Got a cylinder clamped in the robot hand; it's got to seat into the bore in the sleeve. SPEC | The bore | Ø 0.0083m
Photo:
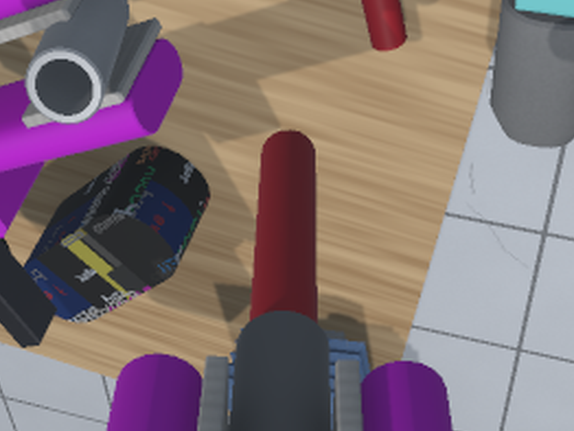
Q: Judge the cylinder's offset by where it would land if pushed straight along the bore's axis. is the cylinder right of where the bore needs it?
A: yes
